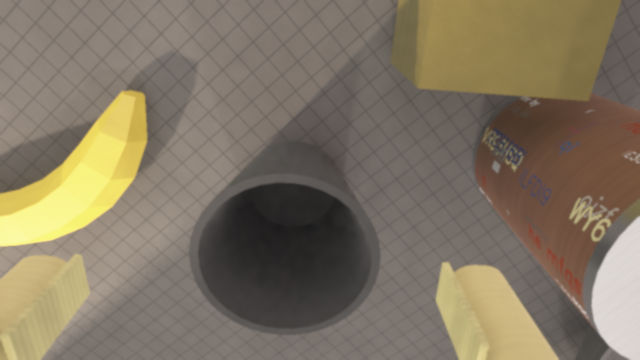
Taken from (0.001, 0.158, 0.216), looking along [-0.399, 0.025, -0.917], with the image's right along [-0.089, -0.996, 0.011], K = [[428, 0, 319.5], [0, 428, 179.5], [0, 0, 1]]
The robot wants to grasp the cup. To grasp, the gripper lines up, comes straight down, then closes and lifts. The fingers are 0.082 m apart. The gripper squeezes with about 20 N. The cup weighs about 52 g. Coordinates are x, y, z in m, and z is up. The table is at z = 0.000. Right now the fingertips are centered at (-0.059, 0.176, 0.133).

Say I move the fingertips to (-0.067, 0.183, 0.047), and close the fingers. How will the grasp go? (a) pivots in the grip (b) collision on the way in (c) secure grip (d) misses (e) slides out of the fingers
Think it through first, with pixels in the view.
Open fingertips: (175, 168) and (367, 173)
Their height above the table: 0.047 m
Way in: clear.
The fingers overlap it by 0.026 m from their tips.
They meet a corner or a slope.
That's too steep for friction to hold.
Answer: e
